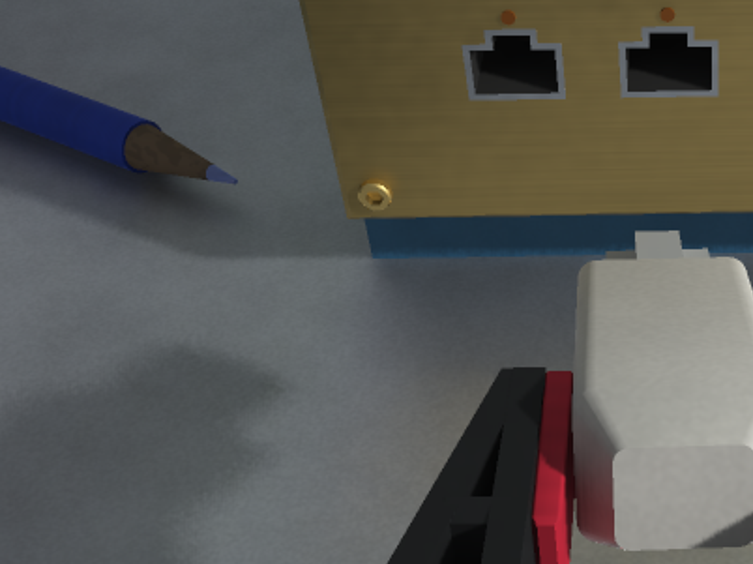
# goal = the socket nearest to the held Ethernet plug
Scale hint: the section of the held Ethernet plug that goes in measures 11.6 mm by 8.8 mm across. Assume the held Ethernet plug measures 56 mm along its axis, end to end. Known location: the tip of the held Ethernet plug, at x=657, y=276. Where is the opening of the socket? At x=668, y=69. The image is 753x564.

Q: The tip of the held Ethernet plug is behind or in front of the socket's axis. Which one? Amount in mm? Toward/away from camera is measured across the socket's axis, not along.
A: 0 mm
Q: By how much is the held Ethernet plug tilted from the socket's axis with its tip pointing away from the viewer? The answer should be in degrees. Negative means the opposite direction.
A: +20
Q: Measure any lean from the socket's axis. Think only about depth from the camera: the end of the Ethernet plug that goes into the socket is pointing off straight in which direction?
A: Away from the camera
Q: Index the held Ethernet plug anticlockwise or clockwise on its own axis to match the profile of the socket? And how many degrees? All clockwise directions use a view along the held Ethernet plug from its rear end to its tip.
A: Anticlockwise, 1°
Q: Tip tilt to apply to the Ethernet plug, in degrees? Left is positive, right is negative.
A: -3°
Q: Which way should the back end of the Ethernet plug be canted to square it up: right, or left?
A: It should be canted left.
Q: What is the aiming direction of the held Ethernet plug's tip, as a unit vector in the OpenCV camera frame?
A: [-0.05, -0.39, 0.92]
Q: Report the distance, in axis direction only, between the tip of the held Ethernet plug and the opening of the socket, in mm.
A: 47 mm
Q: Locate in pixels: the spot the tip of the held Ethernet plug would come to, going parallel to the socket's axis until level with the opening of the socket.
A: x=660, y=70
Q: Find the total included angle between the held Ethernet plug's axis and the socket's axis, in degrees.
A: 20°
